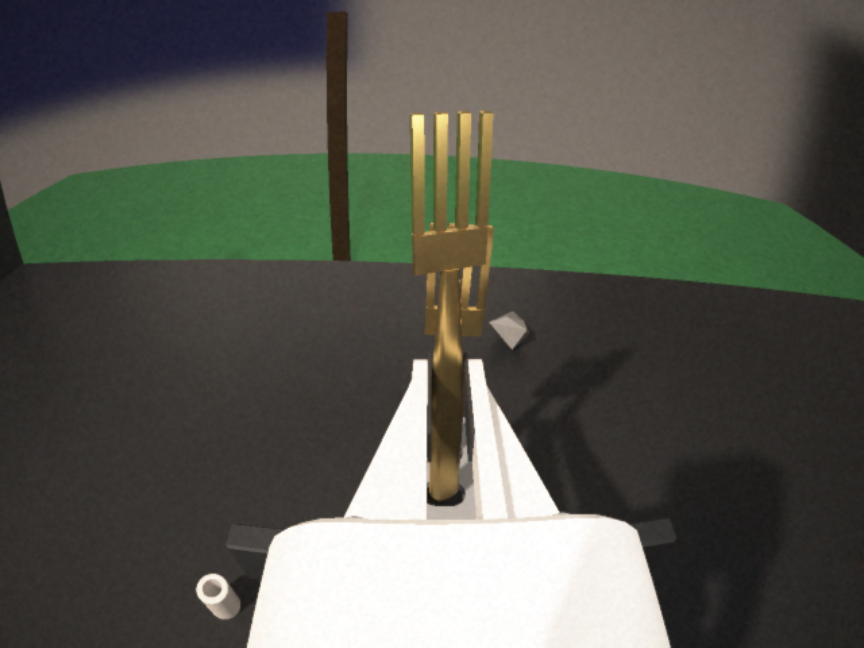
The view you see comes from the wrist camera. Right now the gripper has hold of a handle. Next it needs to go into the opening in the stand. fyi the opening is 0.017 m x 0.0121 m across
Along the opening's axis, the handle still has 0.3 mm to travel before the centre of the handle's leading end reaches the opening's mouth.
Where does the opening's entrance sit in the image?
(443, 493)

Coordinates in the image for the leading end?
(443, 496)

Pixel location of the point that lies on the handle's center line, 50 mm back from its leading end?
(446, 400)

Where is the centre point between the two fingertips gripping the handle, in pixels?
(447, 367)

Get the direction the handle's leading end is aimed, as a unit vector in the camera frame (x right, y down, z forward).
[0.00, 0.83, 0.55]

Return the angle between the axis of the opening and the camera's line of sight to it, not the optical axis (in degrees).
36°

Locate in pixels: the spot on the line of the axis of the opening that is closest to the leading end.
(443, 492)

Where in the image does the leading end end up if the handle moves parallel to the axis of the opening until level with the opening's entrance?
(443, 497)

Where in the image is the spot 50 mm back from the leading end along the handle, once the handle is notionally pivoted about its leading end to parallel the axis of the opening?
(454, 400)

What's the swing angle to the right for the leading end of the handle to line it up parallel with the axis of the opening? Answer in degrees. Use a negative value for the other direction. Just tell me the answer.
-3

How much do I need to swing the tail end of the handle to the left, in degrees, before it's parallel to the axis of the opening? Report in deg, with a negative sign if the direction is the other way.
-3

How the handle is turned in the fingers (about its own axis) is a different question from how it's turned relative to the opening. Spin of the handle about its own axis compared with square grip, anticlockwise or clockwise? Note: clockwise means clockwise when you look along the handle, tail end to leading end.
Anticlockwise

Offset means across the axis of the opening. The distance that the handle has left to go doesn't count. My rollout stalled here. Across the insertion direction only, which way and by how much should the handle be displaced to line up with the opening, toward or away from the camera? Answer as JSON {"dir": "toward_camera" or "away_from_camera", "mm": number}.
{"dir": "away_from_camera", "mm": 1.8}

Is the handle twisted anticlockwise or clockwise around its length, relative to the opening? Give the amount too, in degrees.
Anticlockwise, 20°

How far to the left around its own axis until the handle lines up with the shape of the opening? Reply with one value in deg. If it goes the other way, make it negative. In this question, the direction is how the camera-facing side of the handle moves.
20
